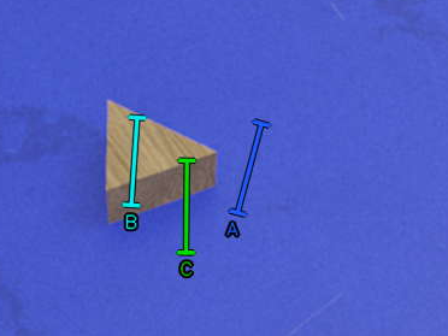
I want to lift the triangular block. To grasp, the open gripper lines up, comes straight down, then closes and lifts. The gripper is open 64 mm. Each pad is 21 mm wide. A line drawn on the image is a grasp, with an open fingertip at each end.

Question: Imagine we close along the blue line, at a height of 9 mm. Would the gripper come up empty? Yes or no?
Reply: Yes
